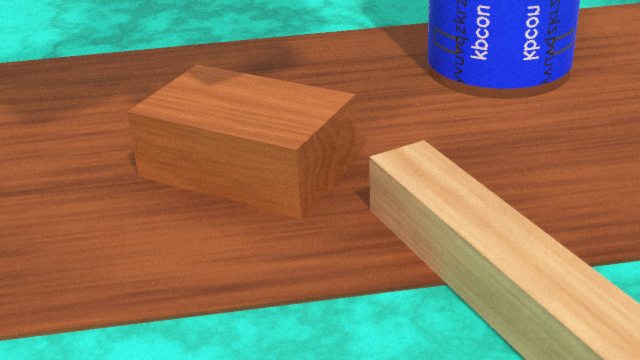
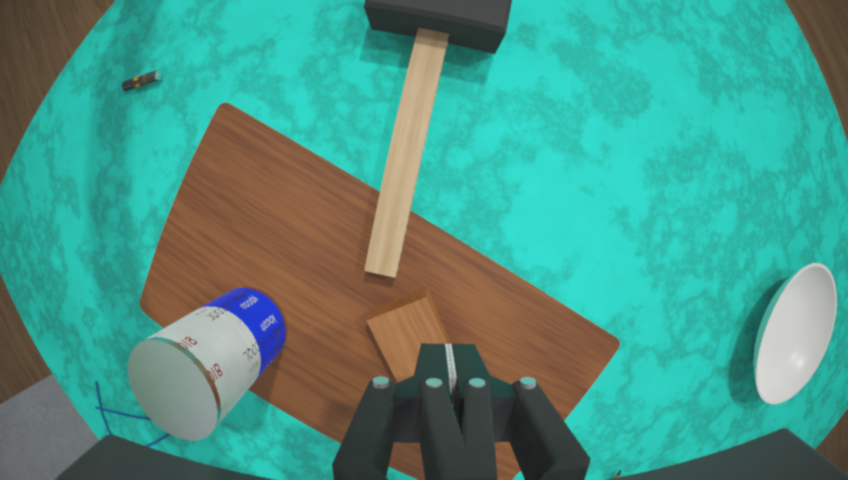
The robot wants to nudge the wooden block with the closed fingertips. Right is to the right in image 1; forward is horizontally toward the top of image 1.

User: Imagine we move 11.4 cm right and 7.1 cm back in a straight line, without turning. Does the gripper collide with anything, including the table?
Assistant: No.
